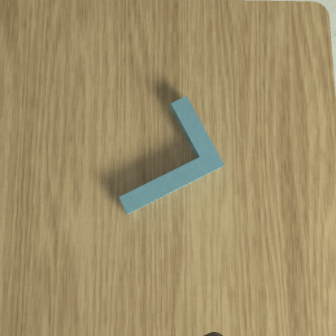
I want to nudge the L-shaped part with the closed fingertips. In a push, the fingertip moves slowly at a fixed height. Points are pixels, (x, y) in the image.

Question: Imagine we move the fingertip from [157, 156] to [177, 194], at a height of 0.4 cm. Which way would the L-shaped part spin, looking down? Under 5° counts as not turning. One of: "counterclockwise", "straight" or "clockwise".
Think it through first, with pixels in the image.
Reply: In the image, it goes mostly down.
The center of mass is at [178, 161].
The push's line passes left of the center of mass.
Pushing down, left of the center of mass, turns it counterclockwise.
Answer: counterclockwise
